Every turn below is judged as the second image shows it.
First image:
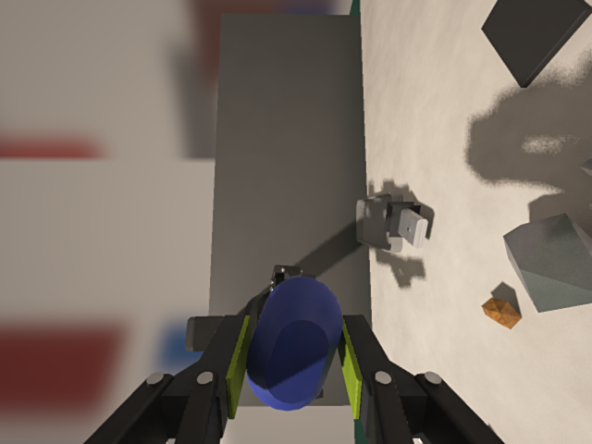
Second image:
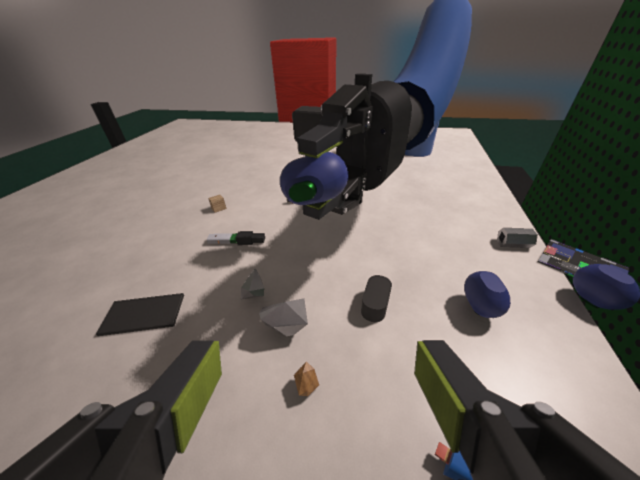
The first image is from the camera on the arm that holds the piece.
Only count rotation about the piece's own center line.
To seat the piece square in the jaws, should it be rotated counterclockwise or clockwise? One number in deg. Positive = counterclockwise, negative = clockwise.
-20.0
